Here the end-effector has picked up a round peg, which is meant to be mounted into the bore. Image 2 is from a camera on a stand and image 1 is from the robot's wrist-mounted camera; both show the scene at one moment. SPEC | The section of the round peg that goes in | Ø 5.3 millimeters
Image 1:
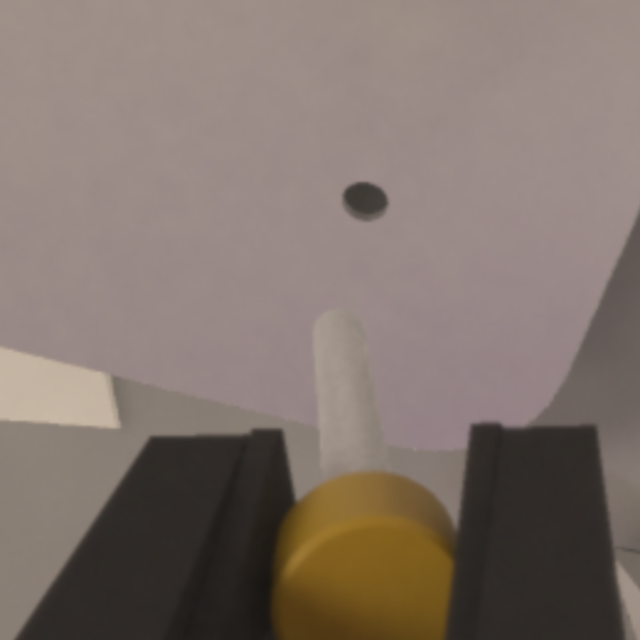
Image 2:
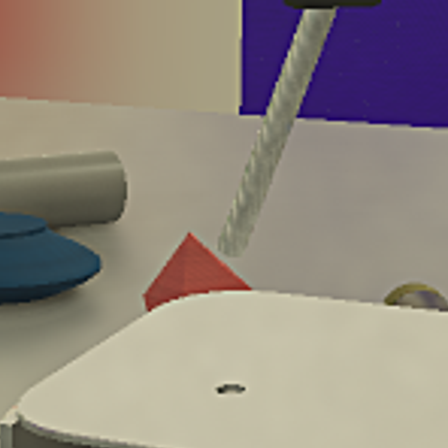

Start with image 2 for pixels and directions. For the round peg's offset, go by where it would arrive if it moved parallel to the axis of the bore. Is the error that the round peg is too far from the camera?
No
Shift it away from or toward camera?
Away
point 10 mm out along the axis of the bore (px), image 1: [354, 245]
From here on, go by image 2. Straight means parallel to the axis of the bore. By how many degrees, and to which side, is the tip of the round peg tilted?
19° to the left
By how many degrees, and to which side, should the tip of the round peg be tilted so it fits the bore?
19° to the right
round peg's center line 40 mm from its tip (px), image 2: [297, 69]
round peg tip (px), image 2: [230, 249]
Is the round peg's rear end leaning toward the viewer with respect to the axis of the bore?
yes
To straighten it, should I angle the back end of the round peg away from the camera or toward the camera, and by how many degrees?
Away from the camera, 14 degrees
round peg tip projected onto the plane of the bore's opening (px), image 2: [235, 390]
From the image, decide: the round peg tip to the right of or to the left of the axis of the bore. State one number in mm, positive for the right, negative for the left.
1
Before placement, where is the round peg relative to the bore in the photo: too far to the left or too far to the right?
It's too far to the right.
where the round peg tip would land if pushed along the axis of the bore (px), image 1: [370, 193]
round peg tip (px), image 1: [338, 332]
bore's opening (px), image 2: [230, 389]
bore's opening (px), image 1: [365, 201]
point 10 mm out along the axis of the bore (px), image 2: [228, 341]
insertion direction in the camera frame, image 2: [0.10, 0.94, 0.32]
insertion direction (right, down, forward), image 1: [-0.07, -0.58, 0.81]
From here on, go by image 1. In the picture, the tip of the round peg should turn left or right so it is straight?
right
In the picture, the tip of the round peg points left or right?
left
